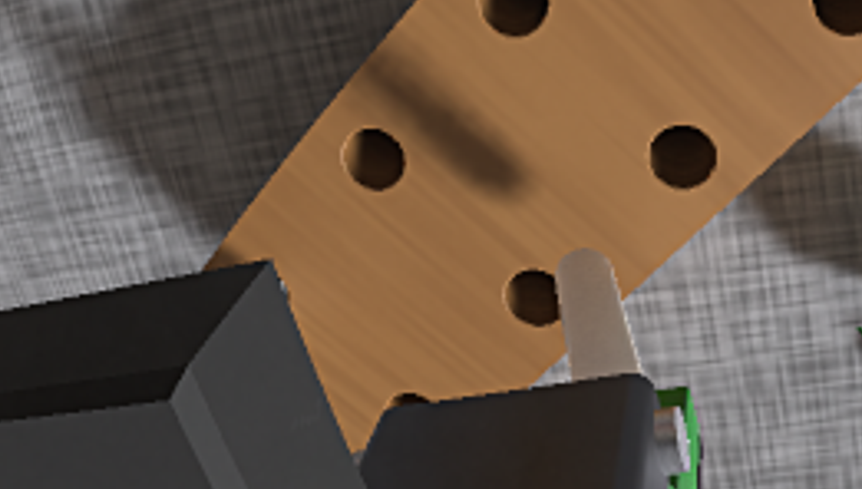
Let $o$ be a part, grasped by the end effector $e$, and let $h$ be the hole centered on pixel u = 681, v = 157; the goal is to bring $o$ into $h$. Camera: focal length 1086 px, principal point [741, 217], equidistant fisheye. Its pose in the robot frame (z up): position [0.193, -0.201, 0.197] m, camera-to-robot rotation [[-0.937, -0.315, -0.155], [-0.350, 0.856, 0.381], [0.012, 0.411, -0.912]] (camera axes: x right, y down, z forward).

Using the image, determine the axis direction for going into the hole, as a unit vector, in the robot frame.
[0.00, 0.00, -1.00]

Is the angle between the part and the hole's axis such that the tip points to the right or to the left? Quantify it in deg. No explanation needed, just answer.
Left, 11 degrees

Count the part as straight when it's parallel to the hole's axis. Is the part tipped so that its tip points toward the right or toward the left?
Its tip points toward the left.

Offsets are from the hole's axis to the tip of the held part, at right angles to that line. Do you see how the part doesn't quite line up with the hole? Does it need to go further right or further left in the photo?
It needs to go further right.

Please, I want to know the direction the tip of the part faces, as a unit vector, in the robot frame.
[0.17, 0.14, -0.98]

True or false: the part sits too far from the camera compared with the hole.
True

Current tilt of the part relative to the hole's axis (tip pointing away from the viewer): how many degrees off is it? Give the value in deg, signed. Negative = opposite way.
+6

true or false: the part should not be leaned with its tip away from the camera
true

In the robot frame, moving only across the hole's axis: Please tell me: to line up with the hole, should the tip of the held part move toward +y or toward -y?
-y
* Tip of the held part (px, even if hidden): [583, 273]
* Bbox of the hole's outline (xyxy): [648, 125, 715, 188]
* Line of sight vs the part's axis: 23 degrees
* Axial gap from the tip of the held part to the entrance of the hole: 12.4 mm
